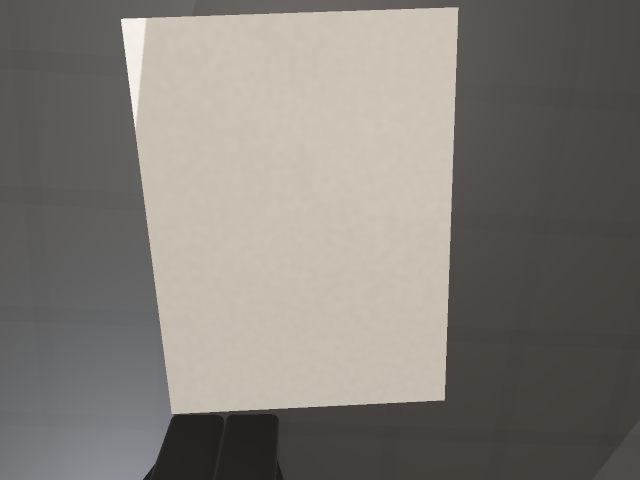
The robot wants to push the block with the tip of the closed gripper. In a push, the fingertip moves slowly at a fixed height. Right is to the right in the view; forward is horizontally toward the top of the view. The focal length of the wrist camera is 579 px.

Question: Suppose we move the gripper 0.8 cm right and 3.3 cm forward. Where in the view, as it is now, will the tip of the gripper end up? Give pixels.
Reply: [282, 257]

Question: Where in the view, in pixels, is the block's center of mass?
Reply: [300, 195]

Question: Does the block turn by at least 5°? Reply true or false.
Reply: false
